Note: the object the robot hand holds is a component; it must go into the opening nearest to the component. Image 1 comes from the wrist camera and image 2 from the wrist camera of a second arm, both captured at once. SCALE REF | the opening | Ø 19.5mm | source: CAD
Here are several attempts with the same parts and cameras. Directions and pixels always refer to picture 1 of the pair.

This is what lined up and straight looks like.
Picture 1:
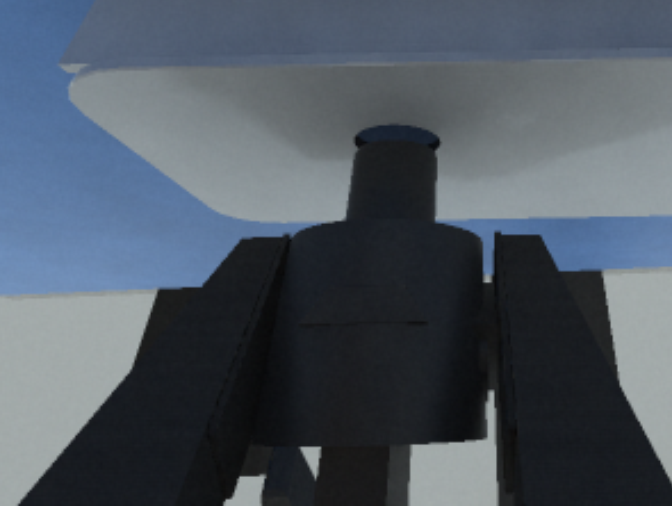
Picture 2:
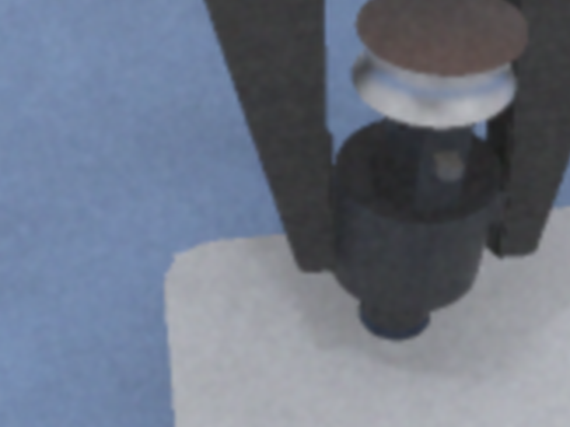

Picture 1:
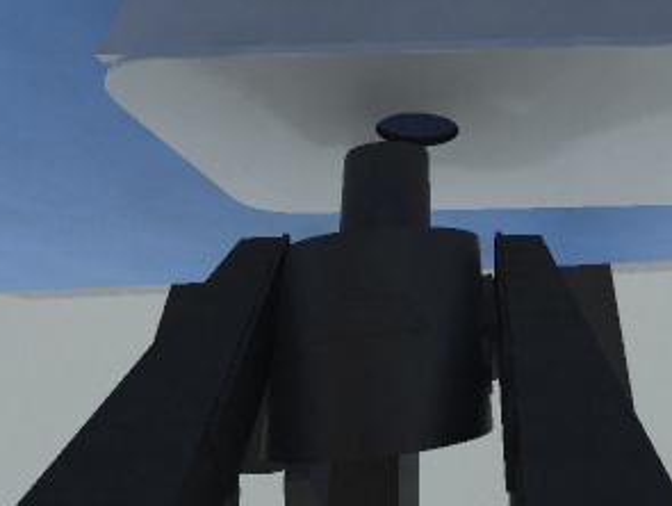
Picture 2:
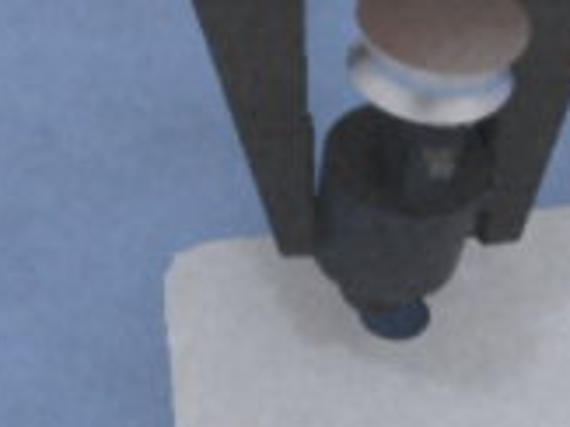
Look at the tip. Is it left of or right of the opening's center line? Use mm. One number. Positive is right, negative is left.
-6.4
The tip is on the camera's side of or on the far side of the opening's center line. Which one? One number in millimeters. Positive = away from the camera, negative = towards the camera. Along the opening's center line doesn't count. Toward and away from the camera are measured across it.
-2.4

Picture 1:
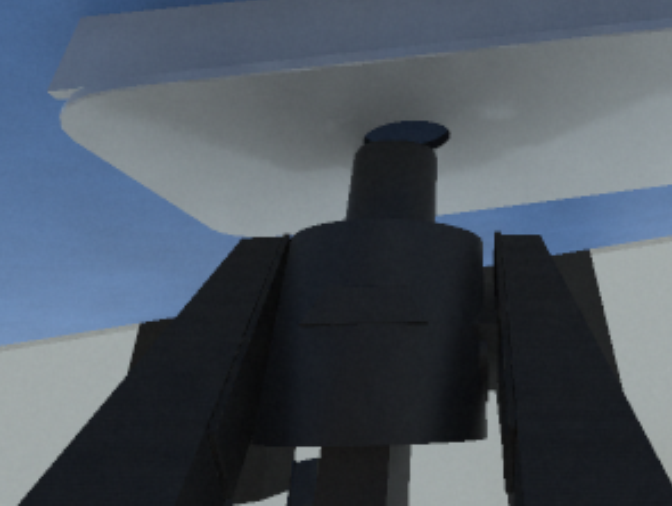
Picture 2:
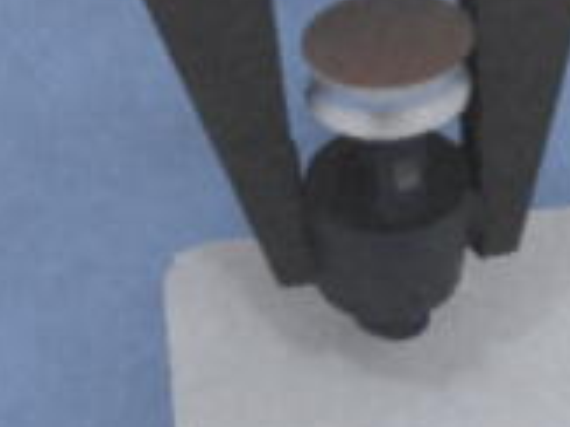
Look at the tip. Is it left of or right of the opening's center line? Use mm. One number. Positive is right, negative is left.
-2.5
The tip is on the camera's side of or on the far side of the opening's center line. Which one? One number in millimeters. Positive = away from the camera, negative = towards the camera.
1.9
